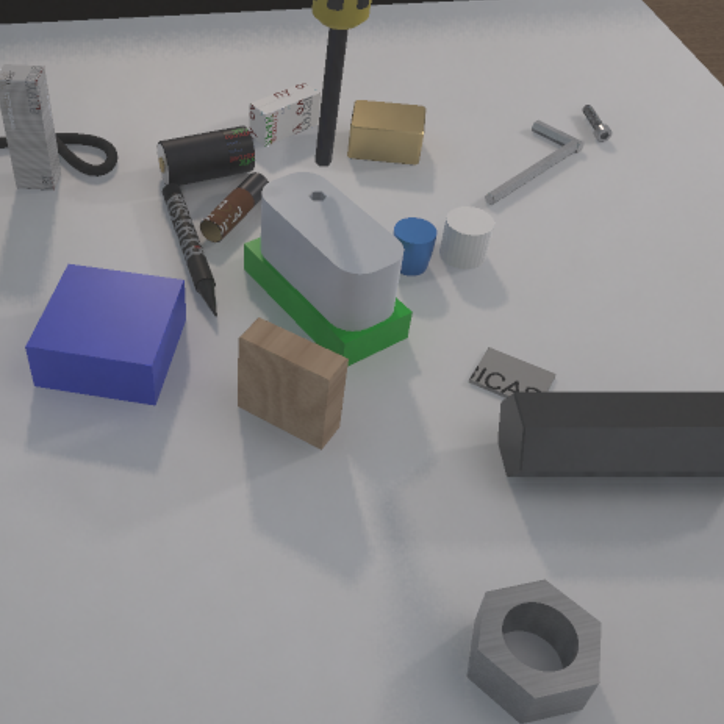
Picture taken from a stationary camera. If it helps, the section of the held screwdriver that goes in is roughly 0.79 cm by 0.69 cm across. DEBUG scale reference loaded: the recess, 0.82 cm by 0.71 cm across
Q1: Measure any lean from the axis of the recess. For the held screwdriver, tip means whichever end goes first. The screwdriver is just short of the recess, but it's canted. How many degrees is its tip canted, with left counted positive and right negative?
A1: +2°

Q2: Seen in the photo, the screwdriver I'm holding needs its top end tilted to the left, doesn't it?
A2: Yes

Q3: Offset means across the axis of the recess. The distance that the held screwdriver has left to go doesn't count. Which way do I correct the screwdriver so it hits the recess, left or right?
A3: left

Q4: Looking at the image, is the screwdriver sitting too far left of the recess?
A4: No

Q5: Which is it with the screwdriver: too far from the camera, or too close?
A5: Too far from the camera, 11.8 mm.

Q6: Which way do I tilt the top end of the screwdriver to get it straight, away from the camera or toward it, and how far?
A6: Away from the camera, 2 degrees

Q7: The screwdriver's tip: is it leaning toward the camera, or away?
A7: away
